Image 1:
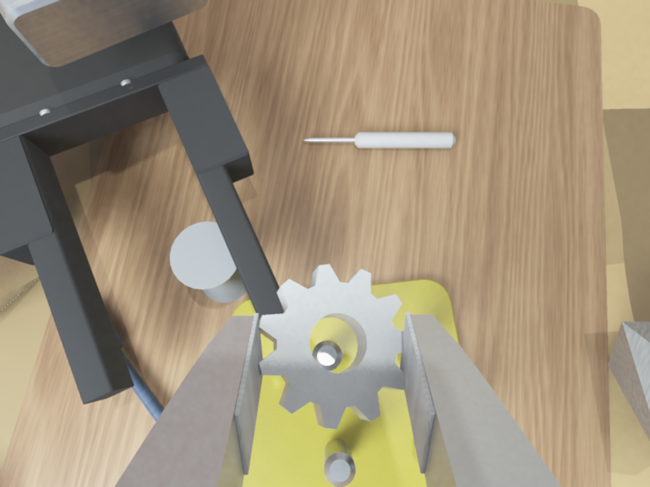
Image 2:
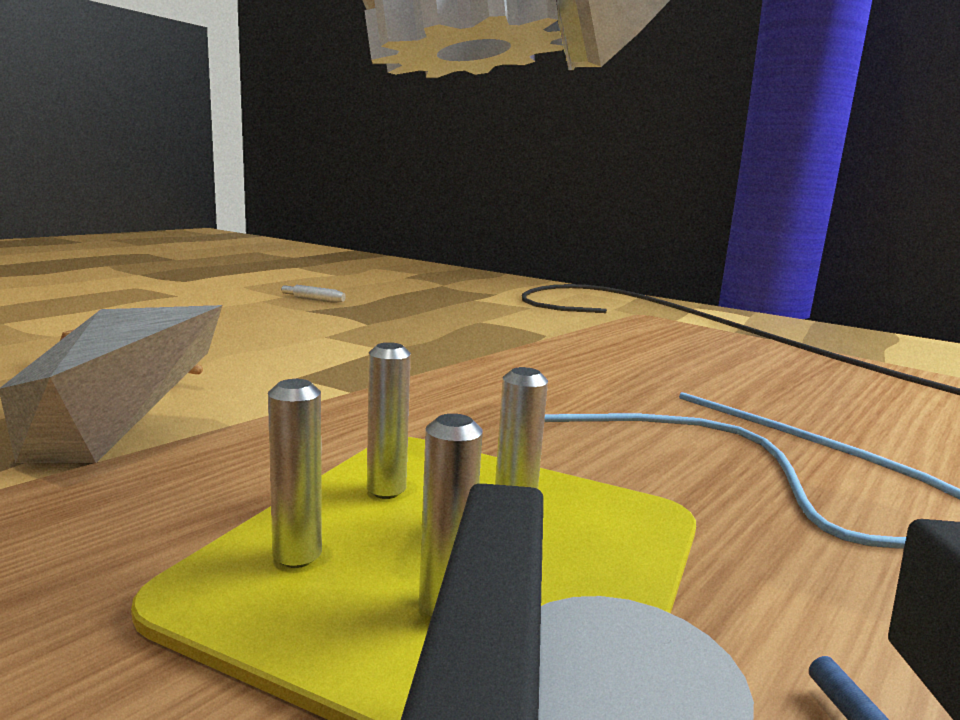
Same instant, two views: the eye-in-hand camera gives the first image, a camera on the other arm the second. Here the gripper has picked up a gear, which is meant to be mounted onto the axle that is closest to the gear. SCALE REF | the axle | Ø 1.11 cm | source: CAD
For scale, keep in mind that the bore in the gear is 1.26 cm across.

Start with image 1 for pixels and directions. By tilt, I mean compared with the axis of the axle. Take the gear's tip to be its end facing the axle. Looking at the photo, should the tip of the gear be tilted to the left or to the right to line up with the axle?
To the right.
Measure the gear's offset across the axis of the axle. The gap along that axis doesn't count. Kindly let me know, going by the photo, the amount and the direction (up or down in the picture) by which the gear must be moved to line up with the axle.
Up, 1 mm
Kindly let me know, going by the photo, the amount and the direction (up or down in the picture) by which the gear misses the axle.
Down, 1 mm
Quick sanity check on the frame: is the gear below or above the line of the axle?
Below
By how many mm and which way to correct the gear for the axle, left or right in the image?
1 mm left
